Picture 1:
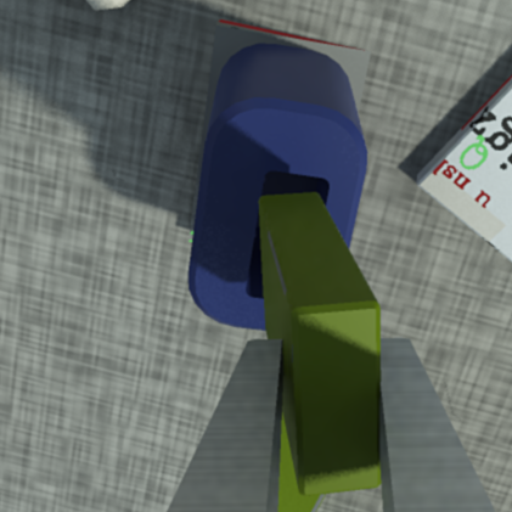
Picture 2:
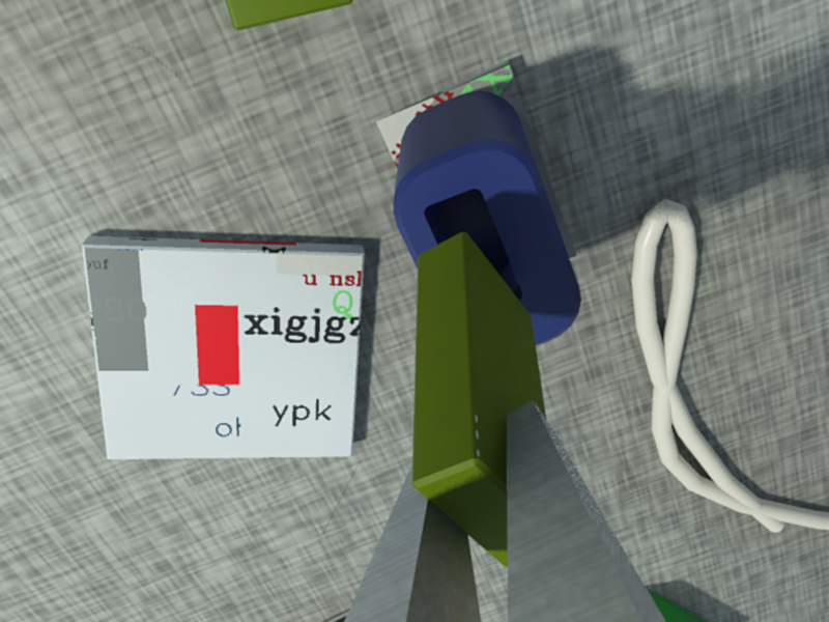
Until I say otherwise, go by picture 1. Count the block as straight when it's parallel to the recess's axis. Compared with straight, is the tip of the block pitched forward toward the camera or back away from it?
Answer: The tip is pitched back away from the camera.

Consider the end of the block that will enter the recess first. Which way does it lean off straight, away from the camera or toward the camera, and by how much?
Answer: Away from the camera, 9°

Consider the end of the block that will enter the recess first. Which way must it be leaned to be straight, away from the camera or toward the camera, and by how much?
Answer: Toward the camera, 9°

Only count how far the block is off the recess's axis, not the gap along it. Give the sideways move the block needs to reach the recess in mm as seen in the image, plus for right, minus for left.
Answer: -0.9 mm

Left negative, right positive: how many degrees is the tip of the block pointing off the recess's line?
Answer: -6°

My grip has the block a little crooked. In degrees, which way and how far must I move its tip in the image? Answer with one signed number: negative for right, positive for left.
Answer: -6°

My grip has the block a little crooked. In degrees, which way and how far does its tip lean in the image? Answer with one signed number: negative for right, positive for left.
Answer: 6°

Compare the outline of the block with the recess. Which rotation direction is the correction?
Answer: Clockwise

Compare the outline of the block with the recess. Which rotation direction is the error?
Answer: Counterclockwise

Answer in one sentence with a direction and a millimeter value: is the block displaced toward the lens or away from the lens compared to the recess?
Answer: It is displaced 1.1 mm toward the lens.

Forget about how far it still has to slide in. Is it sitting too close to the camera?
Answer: Yes

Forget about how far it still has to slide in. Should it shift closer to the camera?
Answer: No
